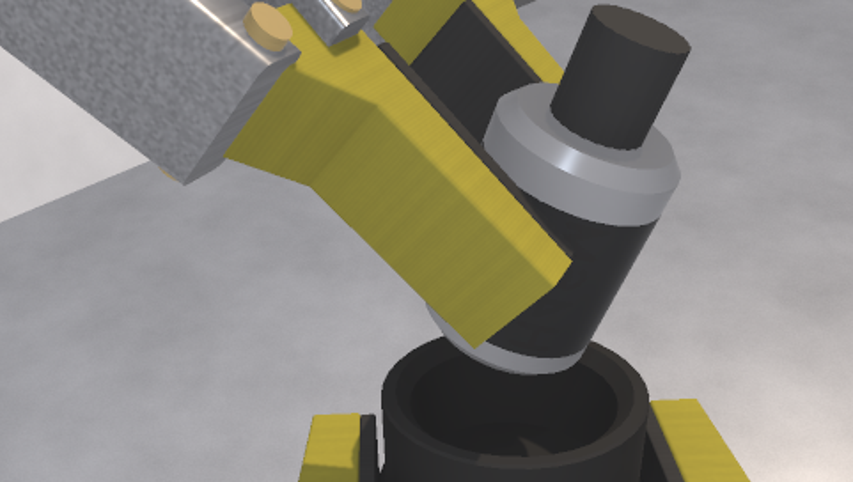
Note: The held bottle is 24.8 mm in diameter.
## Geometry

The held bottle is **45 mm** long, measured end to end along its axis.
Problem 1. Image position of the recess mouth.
(513, 387)
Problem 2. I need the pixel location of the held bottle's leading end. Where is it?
(500, 327)
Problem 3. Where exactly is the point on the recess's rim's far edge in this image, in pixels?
(513, 337)
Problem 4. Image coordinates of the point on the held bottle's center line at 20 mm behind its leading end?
(555, 210)
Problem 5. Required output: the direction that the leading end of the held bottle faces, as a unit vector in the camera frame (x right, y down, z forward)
[-0.28, 0.70, 0.66]
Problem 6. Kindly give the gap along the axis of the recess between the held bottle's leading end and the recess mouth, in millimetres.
5.1
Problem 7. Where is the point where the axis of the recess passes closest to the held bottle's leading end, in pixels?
(514, 356)
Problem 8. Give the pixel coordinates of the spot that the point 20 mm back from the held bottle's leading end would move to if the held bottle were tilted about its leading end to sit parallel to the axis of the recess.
(503, 195)
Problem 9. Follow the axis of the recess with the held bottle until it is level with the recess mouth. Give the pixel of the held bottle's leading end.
(499, 357)
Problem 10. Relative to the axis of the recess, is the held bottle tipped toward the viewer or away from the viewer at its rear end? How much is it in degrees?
7° toward
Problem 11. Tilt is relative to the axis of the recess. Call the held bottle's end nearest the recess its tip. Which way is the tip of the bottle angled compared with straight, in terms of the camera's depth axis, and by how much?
Away from the camera, 7°
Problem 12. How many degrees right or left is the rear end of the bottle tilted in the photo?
20° right.
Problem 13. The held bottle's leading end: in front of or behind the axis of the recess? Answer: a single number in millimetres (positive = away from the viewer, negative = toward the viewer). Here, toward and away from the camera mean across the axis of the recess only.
+8.5
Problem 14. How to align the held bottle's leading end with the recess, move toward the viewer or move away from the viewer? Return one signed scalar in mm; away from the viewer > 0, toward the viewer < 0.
-8.5
